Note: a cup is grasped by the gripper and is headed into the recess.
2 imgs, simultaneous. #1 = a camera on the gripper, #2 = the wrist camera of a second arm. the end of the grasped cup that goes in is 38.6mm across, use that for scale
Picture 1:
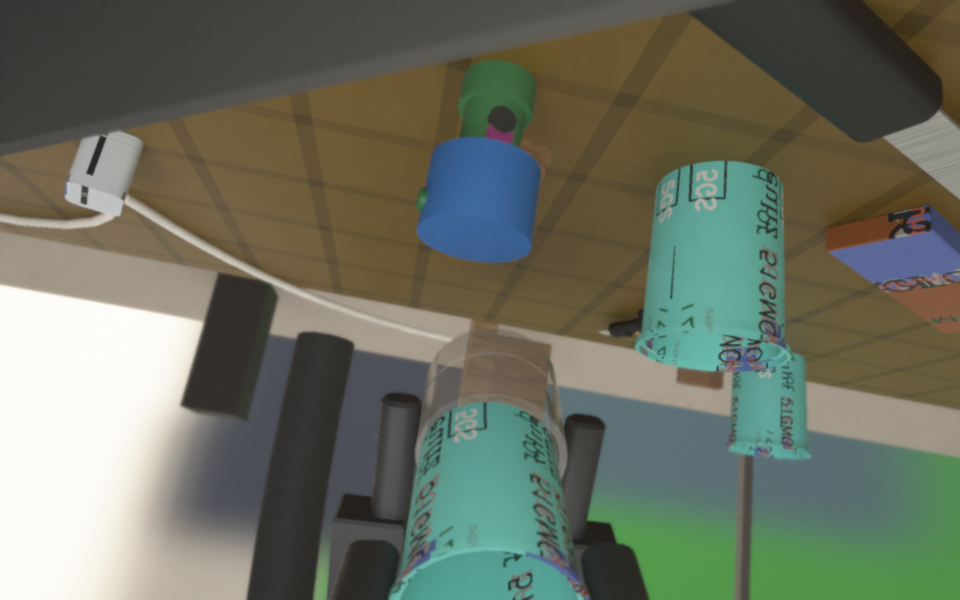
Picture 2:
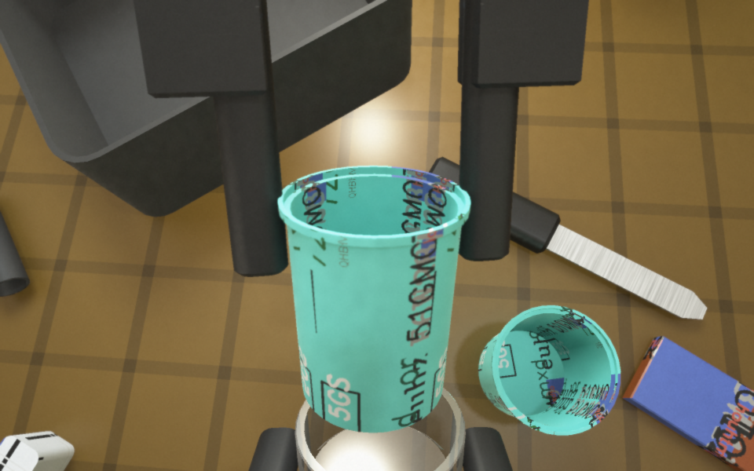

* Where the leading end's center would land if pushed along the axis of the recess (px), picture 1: (487, 439)
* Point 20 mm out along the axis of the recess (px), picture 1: (490, 506)
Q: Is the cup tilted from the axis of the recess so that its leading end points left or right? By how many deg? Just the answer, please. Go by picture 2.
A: Left, 1°
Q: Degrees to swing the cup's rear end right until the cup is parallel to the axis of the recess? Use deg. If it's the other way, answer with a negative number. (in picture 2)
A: -1
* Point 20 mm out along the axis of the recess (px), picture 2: (379, 363)
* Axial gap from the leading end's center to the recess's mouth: 8.8 mm
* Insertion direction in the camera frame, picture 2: [0.01, 0.89, 0.45]
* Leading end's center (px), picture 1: (487, 458)
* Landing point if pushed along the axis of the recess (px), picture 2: (373, 402)
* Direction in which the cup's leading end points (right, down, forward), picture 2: [-0.01, 0.90, 0.44]
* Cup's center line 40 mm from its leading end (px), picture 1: (488, 570)
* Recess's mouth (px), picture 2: (380, 421)
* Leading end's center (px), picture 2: (372, 378)
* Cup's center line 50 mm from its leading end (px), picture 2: (374, 212)
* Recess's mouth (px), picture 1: (491, 458)
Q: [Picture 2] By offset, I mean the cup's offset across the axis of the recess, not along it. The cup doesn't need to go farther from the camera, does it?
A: No, it doesn't.
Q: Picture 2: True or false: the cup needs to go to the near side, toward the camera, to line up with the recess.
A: True
